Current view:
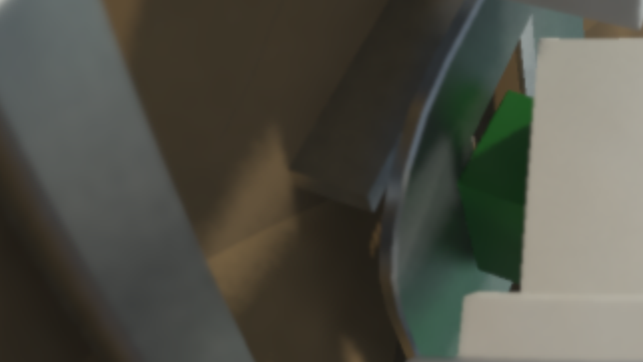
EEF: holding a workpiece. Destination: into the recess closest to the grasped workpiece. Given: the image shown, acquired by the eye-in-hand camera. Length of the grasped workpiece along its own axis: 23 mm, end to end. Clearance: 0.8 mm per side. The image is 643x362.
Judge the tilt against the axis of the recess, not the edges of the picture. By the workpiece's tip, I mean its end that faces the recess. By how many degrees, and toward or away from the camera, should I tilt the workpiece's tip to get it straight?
2 degrees, toward the camera.
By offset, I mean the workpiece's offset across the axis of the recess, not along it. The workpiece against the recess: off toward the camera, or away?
toward the camera
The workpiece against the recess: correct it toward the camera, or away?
away
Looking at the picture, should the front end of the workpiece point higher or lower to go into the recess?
lower
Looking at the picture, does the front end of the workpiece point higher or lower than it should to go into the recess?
higher
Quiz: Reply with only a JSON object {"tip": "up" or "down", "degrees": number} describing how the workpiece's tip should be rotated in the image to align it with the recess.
{"tip": "down", "degrees": 2}
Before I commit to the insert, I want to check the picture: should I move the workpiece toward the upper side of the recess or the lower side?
Move it toward the upper side in the picture.
